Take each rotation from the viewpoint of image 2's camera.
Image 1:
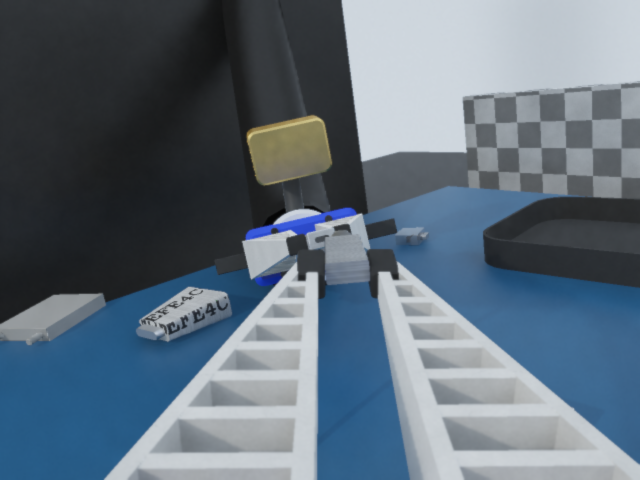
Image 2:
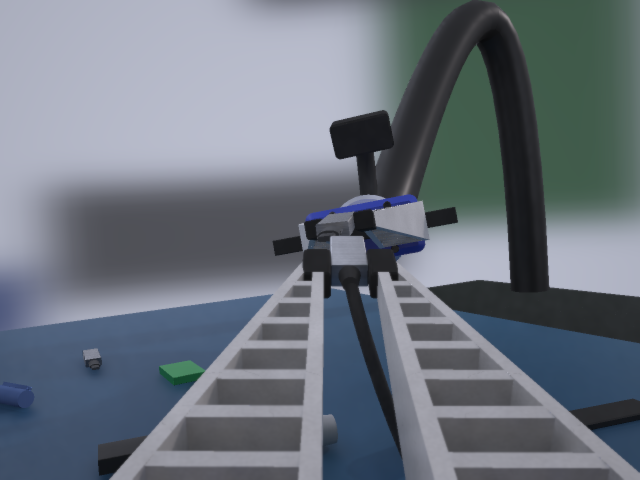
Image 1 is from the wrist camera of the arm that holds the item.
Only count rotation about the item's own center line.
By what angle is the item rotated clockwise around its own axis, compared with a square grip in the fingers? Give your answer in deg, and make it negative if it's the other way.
5
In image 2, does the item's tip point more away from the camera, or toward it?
Toward
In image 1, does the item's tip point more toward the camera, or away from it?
Away
